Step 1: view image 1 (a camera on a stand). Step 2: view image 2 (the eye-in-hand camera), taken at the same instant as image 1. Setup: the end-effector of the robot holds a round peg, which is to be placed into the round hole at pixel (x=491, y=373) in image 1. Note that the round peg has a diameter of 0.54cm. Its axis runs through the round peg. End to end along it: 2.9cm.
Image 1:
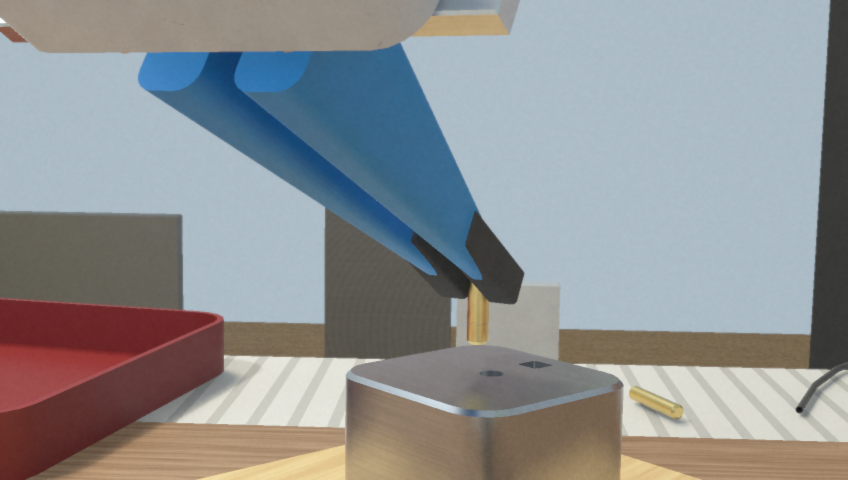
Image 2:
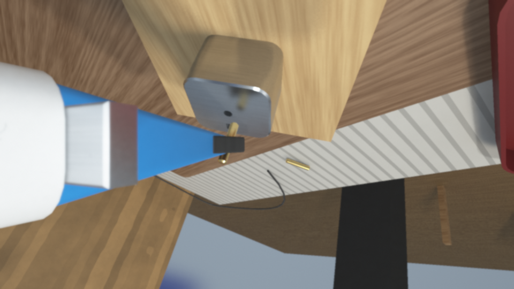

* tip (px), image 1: (477, 343)

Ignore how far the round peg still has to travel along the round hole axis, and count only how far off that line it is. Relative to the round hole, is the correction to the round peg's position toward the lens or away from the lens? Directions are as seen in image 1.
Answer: Toward the lens

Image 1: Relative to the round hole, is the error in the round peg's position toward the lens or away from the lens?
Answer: Away from the lens
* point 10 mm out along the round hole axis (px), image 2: (223, 125)
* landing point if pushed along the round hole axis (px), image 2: (237, 116)
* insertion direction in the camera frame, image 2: [0.23, -0.84, 0.48]
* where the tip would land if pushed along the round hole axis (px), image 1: (476, 368)
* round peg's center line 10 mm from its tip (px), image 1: (478, 303)
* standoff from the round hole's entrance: 6.2 mm

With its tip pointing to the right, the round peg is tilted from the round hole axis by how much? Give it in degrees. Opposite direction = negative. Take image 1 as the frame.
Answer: 0

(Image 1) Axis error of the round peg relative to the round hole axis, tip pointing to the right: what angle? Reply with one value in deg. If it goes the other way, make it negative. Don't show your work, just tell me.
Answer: 0
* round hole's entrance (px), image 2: (228, 113)
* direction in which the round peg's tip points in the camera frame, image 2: [0.23, -0.84, 0.48]
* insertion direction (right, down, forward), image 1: [-0.01, 0.99, 0.12]
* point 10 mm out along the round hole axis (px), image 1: (492, 333)
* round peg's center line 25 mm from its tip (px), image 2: (223, 157)
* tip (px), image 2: (234, 123)
